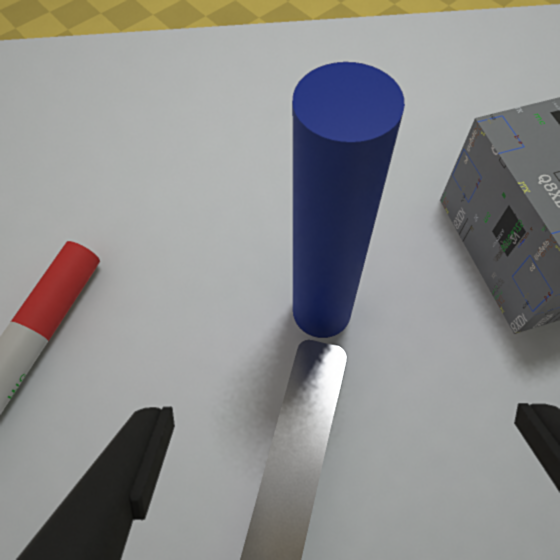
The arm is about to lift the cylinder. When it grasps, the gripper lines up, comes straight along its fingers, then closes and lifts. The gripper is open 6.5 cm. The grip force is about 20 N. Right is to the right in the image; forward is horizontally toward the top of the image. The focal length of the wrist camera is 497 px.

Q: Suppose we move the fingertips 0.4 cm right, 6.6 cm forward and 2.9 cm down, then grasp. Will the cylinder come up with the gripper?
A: Yes.

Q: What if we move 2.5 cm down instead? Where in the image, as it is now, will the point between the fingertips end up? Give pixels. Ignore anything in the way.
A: (333, 438)

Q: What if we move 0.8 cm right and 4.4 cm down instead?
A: (359, 450)

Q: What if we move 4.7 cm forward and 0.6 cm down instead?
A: (329, 228)

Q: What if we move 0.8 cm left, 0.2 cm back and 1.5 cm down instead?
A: (300, 439)

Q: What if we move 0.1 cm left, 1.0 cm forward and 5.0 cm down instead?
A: (323, 418)

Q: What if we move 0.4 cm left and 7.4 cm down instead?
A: (310, 466)
